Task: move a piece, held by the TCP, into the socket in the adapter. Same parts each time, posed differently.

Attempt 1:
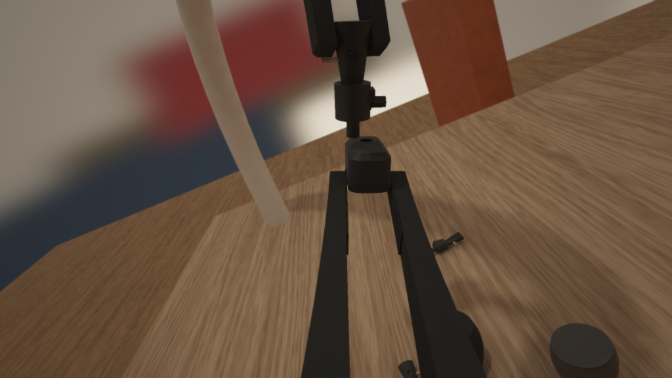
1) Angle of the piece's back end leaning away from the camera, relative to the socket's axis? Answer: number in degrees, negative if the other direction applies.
-5

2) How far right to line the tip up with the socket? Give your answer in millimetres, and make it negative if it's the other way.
6

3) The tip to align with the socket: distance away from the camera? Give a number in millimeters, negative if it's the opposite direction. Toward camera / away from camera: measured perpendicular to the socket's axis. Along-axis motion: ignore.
8

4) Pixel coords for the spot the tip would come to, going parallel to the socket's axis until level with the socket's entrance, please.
(353, 145)

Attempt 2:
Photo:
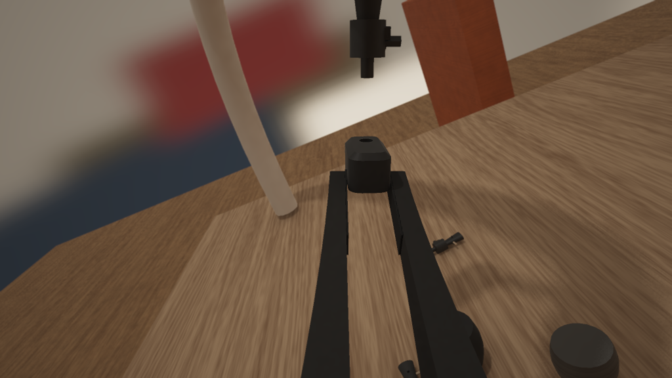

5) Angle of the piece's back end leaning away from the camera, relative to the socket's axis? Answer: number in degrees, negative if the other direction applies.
0

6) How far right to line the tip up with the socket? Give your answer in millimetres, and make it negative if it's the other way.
0

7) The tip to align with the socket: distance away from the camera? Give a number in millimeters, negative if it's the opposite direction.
0

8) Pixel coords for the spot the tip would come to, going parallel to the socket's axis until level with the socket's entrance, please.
(366, 140)

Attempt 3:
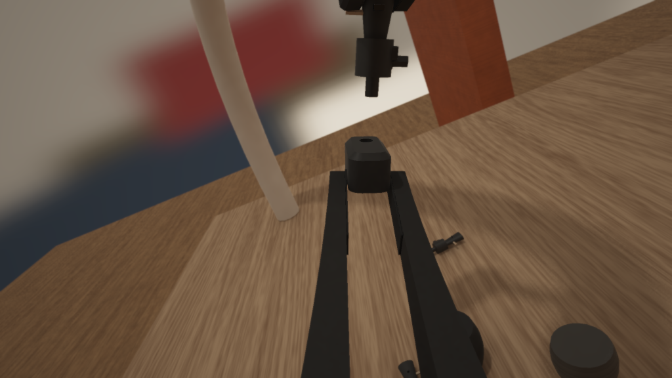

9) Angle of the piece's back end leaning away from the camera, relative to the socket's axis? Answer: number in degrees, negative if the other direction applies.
0

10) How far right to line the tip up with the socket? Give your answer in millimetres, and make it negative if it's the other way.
-2

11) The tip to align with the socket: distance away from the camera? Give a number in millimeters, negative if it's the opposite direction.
6

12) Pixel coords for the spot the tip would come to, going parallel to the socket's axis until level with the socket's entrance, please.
(370, 143)

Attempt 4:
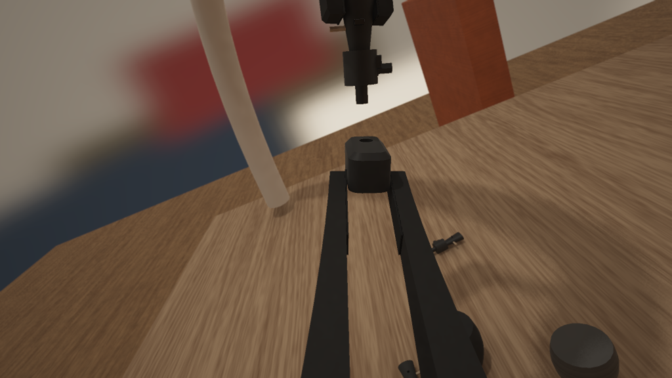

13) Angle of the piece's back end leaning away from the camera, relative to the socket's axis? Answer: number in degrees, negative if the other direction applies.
2

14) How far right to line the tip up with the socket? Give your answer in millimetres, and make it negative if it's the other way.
2

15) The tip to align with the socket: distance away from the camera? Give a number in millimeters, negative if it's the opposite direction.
-5

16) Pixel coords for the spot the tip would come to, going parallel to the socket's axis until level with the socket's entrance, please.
(361, 137)

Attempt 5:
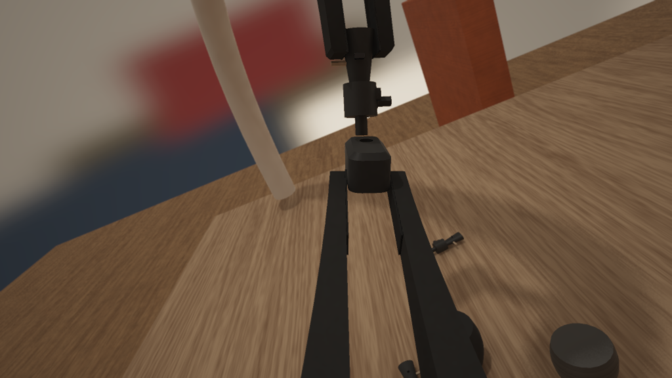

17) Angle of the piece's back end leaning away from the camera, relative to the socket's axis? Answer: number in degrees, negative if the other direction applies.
15

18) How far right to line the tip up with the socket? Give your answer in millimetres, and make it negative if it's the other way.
2

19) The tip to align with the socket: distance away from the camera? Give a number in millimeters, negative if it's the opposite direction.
1

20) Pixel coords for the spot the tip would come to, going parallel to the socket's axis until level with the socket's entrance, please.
(361, 140)

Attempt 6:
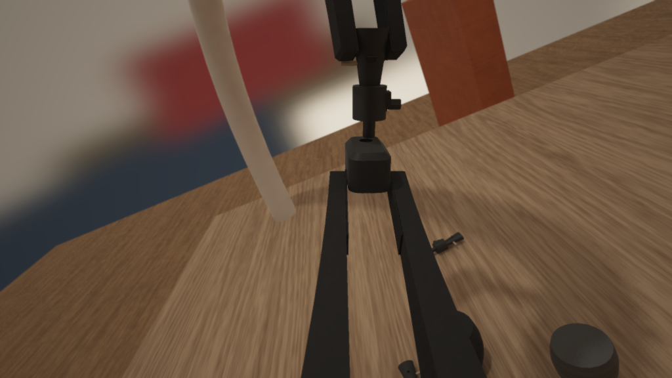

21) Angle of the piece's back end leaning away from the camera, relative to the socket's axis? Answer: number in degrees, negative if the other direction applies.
0

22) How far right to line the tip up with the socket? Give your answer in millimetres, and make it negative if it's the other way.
-1

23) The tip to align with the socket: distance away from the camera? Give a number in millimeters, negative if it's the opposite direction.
-1

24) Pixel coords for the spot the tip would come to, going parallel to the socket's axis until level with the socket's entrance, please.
(368, 140)

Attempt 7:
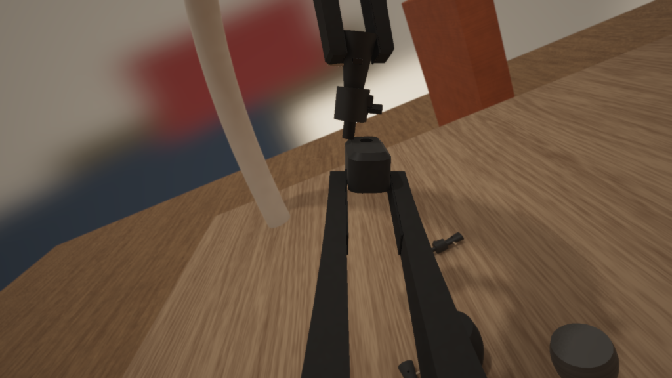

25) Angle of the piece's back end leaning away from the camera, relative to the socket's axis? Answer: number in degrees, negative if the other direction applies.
6

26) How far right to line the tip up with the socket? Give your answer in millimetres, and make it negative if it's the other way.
8

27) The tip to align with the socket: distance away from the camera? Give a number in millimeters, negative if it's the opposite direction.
-1

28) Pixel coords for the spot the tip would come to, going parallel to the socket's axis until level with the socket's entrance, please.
(348, 139)

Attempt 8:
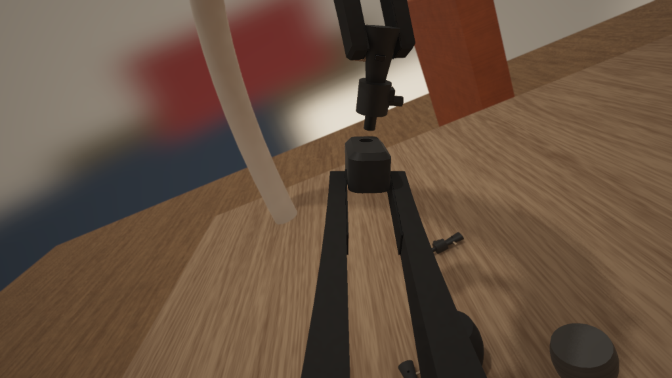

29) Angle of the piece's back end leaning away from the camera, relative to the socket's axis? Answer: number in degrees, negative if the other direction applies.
-7

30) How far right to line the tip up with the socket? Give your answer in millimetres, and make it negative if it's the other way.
-1

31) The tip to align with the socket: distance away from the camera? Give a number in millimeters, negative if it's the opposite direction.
-11

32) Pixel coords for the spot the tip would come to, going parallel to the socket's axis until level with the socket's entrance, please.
(369, 134)
